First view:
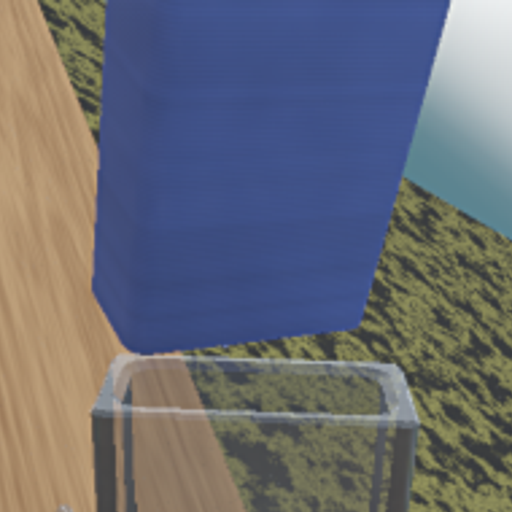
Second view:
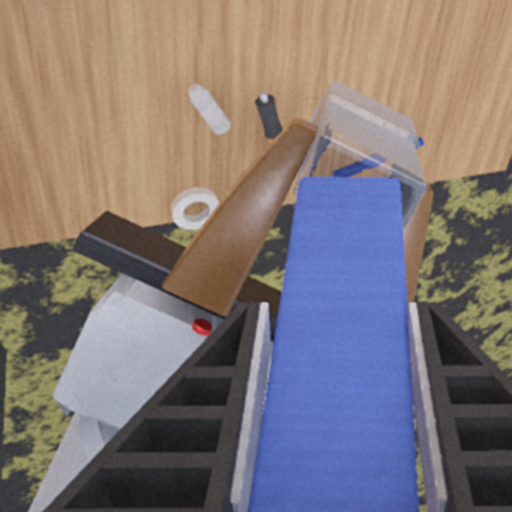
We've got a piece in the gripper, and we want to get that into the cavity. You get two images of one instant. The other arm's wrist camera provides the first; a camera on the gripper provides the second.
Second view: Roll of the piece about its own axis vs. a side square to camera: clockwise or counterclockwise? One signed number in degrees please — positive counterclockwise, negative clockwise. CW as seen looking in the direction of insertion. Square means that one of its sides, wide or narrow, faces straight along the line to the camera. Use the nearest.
3
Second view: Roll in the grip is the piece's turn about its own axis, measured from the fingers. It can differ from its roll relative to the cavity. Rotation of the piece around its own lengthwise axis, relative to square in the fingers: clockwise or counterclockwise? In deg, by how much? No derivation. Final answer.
counterclockwise, 1°
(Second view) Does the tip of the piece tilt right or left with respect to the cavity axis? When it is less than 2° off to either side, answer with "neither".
neither
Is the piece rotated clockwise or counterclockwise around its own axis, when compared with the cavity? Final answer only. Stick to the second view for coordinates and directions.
counterclockwise
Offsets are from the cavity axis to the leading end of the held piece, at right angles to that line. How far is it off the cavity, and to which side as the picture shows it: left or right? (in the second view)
2.1 mm to the left
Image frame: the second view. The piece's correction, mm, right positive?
2.1 mm
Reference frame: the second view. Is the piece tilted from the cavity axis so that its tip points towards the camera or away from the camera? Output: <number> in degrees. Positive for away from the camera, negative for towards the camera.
-19
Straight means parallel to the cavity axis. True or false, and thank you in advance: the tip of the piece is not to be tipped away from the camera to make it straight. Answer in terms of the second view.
False
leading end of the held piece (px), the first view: (228, 306)
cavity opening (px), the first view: (256, 385)
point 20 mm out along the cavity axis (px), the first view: (266, 115)
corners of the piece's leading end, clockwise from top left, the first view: (85, 283), (314, 261), (367, 329), (128, 359)
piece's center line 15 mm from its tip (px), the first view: (260, 114)
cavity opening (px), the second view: (359, 190)
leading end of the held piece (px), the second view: (349, 195)
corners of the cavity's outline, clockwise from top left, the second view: (326, 146), (416, 190), (392, 232), (303, 190)
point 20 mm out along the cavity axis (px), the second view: (359, 228)
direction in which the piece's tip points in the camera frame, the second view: [0.04, -0.57, 0.82]
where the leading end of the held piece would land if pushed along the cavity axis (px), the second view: (350, 185)
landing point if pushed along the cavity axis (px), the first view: (227, 383)
